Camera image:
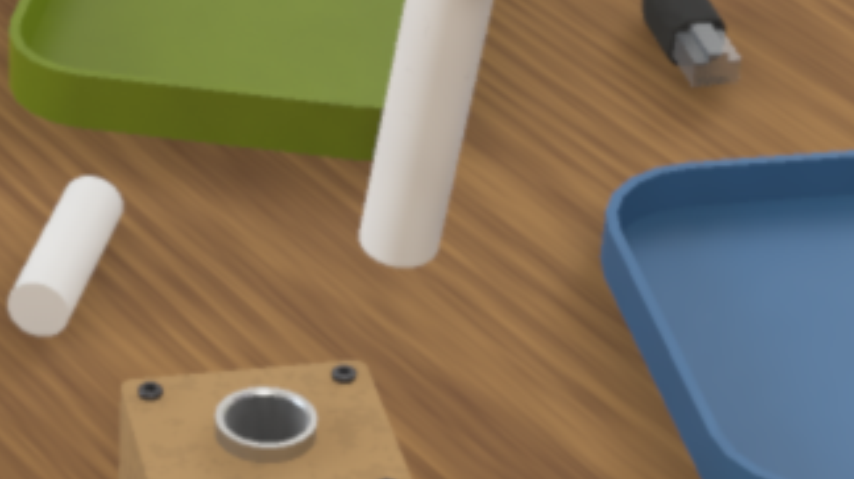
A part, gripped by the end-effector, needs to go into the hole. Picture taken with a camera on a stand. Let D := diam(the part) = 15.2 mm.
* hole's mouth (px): (266, 416)
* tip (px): (398, 240)
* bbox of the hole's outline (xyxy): [224, 392, 307, 441]
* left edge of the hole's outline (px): (224, 414)
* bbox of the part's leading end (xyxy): [359, 213, 438, 267]
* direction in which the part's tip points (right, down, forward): [-0.07, 0.70, 0.71]
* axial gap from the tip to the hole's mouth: 39.5 mm
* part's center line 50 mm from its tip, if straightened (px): (416, 12)
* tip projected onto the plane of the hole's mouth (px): (386, 406)

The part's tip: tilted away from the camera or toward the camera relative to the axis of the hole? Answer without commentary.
away

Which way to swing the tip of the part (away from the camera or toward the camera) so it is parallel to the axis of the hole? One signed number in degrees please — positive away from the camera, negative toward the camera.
-9

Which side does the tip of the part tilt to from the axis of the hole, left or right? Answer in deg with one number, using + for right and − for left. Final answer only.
-5

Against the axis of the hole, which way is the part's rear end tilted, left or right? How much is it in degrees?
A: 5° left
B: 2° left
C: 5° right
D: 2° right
C

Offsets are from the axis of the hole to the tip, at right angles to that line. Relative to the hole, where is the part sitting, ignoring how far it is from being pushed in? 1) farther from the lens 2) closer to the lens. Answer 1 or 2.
1
